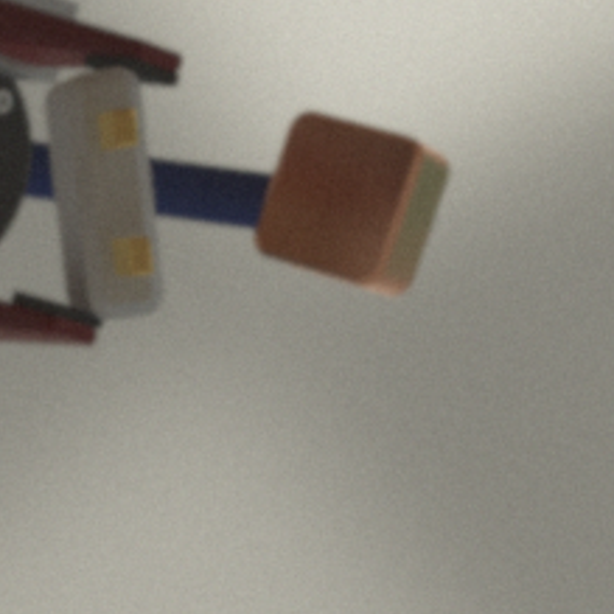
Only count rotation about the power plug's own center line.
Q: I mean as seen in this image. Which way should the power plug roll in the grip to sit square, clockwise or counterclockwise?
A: Clockwise
